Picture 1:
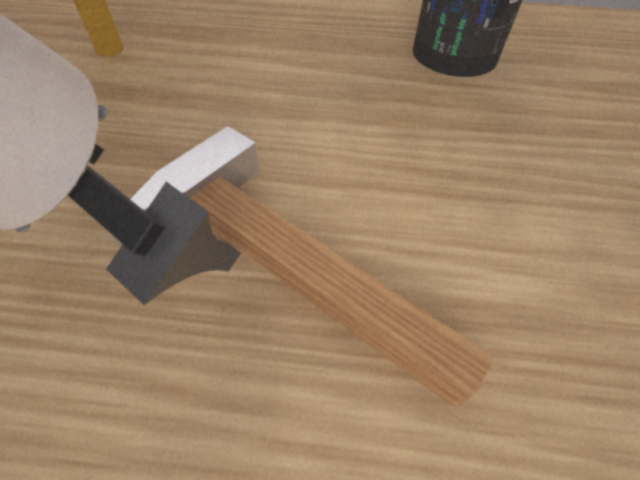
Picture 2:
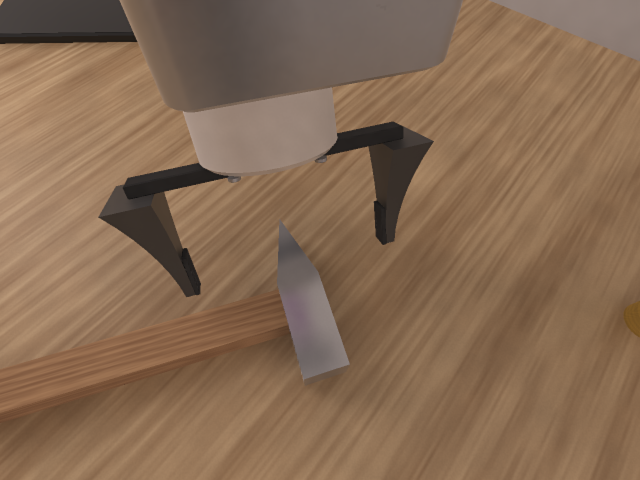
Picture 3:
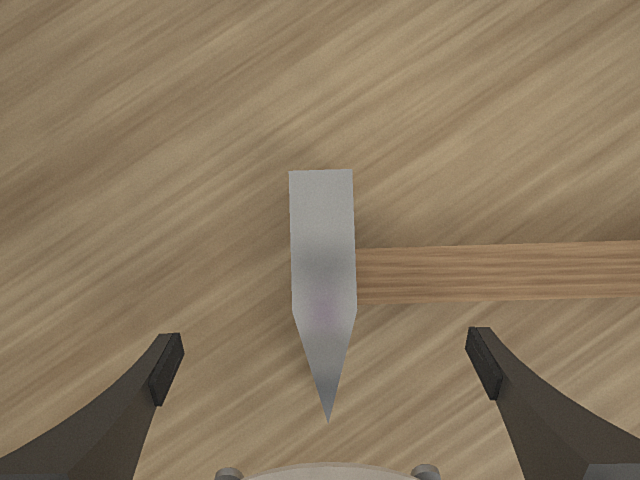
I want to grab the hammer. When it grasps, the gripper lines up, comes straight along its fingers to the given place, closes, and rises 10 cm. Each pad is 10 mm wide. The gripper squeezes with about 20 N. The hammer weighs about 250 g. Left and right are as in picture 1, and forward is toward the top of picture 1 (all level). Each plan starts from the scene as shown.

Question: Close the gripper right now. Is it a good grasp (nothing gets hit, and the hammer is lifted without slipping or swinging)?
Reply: Yes.

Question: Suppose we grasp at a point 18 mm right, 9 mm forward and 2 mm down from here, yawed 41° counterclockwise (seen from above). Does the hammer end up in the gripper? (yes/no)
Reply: no

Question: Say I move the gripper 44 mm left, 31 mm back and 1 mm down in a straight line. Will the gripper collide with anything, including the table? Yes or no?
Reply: No

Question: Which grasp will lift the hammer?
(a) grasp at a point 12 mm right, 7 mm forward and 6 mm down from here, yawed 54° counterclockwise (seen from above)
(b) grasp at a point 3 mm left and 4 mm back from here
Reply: (b)

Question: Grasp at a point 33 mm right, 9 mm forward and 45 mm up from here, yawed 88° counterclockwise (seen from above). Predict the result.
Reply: The fingers miss it, and close on air.

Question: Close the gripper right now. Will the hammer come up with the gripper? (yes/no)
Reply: yes
